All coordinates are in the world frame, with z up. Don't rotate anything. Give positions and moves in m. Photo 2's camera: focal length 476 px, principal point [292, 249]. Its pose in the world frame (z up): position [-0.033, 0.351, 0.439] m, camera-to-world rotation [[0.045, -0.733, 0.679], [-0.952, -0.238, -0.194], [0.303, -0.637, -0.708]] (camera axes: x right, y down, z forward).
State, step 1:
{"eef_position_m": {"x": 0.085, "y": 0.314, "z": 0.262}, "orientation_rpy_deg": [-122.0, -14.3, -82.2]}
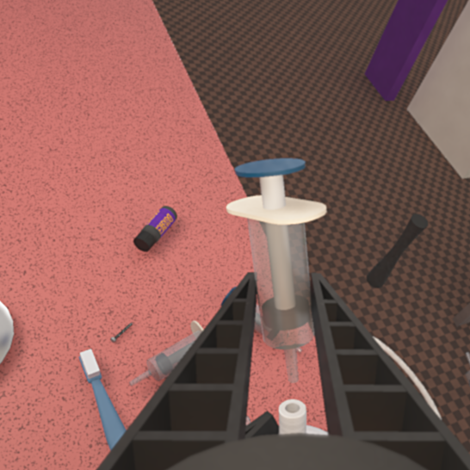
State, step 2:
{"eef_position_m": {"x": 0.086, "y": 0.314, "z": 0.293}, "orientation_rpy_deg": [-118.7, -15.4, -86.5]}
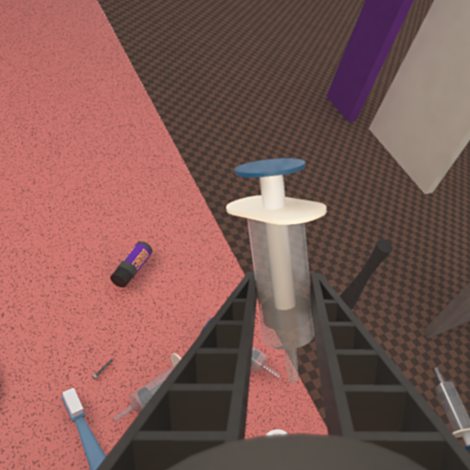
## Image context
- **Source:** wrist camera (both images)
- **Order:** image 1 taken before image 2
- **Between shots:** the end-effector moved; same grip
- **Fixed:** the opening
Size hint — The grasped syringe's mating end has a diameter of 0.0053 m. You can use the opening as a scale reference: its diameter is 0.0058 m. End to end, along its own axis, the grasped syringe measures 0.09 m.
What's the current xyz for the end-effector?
{"x": 0.086, "y": 0.314, "z": 0.293}

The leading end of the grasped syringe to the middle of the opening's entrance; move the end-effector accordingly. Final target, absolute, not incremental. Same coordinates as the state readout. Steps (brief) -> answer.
Now at {"x": 0.086, "y": 0.314, "z": 0.293}
Move by {"x": -0.015, "y": -0.001, "z": -0.024}
x: 0.086 - 0.015 = 0.071
y: 0.314 - 0.001 = 0.313
z: 0.293 - 0.024 = 0.269
Final answer: {"x": 0.071, "y": 0.313, "z": 0.269}

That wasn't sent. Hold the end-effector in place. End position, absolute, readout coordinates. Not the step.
{"x": 0.086, "y": 0.314, "z": 0.293}
